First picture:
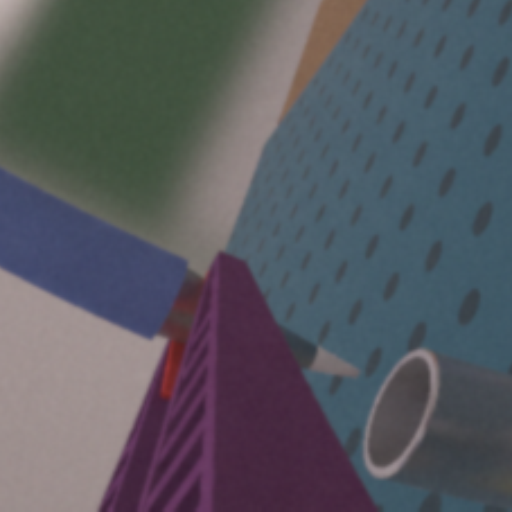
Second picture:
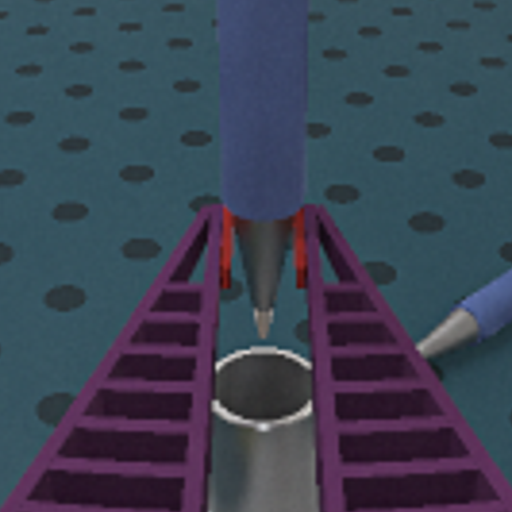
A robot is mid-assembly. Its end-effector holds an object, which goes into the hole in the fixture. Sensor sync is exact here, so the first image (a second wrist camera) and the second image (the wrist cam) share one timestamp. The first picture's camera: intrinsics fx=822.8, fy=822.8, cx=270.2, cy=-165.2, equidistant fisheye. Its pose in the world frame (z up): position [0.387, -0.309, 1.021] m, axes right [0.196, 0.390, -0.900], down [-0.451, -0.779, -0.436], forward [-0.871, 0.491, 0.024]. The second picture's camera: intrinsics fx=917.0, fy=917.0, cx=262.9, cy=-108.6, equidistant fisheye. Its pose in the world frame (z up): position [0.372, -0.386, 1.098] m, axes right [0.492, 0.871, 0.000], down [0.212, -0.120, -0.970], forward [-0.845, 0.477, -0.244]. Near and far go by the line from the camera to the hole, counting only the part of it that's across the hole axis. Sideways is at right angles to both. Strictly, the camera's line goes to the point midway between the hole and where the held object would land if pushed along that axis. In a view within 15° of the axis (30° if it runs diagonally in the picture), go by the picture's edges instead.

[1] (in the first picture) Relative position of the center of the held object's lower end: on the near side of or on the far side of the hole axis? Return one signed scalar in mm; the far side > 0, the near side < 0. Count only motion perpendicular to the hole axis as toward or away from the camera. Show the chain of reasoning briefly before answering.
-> The first picture: leading end at (357, 373), hole at (398, 412)
The second picture: leading end at (263, 336), hole at (263, 385)
Let g be the gap along the axis, d the offset away from the first picture's camera, and s the offset downward in the first picture
s ≈ -4.1 mm
In the first picture it looks 8.8 mm out along the axis: 0.92 g + 0.39 d + 0.01 s = 8.8
In the second picture it looks 0.0 mm across the axis (right is positive): -0.55 d - 0.84 s = 0.0
Solving: g = 7.0 mm, d = 6.3 mm
So: 6.3
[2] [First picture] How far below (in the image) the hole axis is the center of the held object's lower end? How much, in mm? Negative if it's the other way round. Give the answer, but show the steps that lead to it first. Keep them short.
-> Leading end at (357, 373), hole at (398, 412)
Gap along the axis ≈ 6.8 mm
Pushed straight in, it lands at (393, 385)
Its miss has a component of 23.8 px toward the top of the picture
Scale that way ≈ 5.77 px/mm
Offset = 23.8 / 5.77 = 4.1 mm
So: -4.1
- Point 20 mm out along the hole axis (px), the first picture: (286, 374)
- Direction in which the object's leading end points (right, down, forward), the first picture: [0.90, 0.44, -0.02]
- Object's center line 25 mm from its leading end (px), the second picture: (263, 237)
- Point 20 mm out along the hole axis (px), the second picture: (263, 311)
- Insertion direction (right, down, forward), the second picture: [0.00, 0.97, 0.24]
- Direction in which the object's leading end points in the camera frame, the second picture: [0.00, 0.97, 0.24]
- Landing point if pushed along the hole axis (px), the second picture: (263, 360)
